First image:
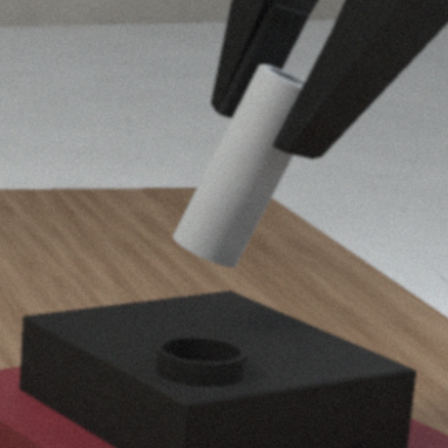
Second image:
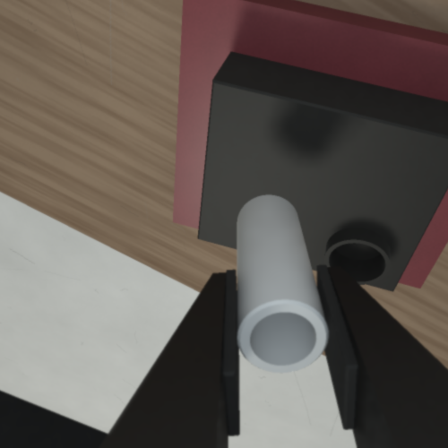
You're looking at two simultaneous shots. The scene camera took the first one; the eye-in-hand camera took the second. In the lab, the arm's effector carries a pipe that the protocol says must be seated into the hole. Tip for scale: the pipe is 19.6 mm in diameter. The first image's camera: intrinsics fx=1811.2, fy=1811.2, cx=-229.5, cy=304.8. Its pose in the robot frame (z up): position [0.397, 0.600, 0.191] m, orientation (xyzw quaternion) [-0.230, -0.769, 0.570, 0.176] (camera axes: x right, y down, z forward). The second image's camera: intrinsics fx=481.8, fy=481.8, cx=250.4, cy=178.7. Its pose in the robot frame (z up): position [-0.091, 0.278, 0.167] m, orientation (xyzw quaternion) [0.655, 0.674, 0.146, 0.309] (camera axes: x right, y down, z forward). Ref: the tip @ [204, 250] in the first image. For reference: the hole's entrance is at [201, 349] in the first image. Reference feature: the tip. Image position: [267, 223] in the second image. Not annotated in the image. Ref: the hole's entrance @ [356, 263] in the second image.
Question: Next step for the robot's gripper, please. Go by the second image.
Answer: Swing the pipe's back end 13° to the left and 17° away from the viewer, pivoting on its tip. Move the pipe 3.2 cm to the right and 2.8 cm away from the viewer. Then guide it straight in.
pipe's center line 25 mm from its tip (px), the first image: [244, 173]
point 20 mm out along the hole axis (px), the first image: [207, 278]
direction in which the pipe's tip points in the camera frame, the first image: [-0.37, 0.87, 0.33]
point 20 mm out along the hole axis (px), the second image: [353, 306]
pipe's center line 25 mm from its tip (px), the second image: [273, 265]
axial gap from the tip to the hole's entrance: 1.6 cm
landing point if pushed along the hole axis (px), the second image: [277, 191]
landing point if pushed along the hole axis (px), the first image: [200, 305]
